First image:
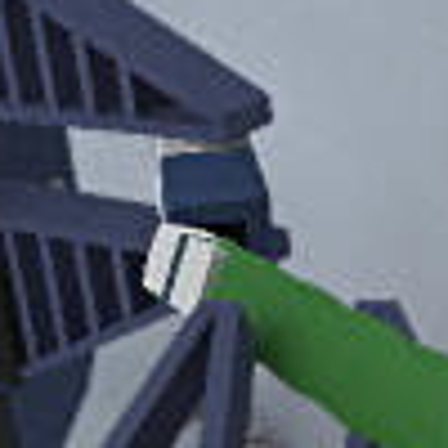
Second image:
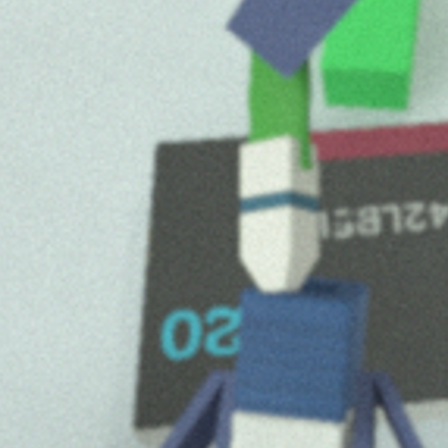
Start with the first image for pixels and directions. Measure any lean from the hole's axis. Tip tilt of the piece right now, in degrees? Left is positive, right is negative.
+20°
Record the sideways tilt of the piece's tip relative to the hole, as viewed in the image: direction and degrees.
Left, 20°
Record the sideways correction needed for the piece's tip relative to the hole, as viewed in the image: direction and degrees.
Right, 20°
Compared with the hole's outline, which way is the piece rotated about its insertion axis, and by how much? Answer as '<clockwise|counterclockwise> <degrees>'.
clockwise 24
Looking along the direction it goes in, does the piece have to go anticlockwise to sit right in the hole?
Yes
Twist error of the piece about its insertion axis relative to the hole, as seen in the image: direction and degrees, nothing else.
clockwise 24°
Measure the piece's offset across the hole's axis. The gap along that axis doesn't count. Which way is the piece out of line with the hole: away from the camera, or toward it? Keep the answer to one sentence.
It is out of line toward the camera.
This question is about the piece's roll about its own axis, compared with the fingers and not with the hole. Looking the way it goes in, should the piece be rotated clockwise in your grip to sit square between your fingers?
No
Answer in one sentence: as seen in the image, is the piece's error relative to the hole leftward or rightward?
Its error is leftward.
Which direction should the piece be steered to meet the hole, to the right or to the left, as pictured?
It should be steered to the right.
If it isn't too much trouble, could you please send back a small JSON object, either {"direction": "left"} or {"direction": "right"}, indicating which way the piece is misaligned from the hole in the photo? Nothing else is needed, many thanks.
{"direction": "left"}
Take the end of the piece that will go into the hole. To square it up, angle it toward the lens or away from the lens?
Toward the lens
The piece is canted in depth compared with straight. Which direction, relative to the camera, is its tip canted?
Away from the camera
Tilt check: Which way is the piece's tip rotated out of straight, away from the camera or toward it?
The tip is rotated 7° away from the camera.
